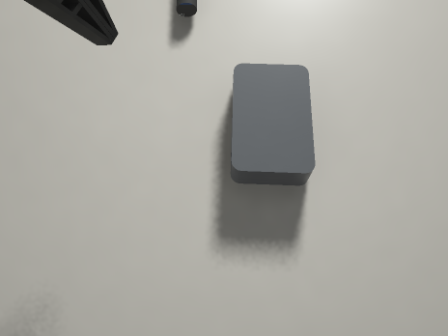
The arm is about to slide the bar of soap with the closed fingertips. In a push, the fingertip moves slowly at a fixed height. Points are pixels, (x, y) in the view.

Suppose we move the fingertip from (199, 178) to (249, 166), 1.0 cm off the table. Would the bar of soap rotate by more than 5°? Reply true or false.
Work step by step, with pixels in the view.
In the view, it goes mostly right.
The center of mass is at (270, 122).
The push's line passes below the center of mass.
Pushing right, below the center of mass, turns it counterclockwise.
Answer: true
